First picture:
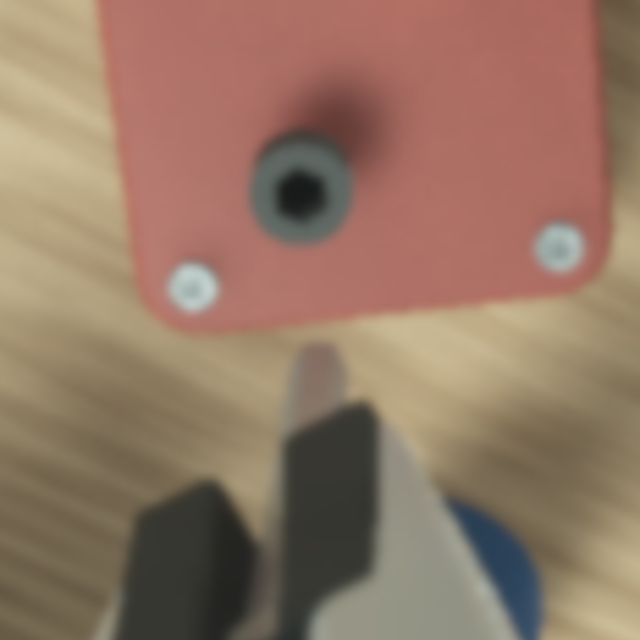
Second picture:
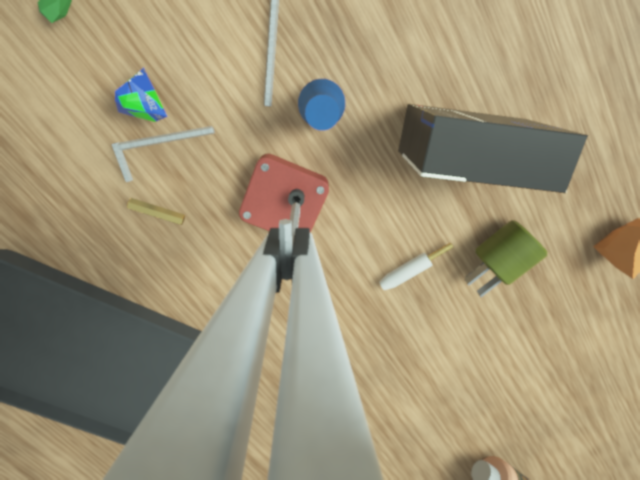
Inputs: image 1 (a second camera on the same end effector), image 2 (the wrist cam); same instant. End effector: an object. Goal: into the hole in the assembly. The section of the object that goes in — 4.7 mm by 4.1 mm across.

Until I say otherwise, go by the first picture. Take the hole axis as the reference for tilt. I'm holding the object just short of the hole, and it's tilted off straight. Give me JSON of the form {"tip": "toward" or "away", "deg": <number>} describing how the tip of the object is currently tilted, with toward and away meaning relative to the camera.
{"tip": "away", "deg": 4}
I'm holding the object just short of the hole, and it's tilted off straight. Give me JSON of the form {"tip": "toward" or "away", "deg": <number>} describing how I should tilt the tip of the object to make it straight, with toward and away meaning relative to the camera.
{"tip": "toward", "deg": 4}
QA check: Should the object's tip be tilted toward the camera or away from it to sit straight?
The tip should be tilted 4° toward the camera.
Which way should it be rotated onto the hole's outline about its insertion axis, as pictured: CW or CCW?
CW
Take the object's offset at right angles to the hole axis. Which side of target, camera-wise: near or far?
Far.
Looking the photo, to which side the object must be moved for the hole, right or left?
Left
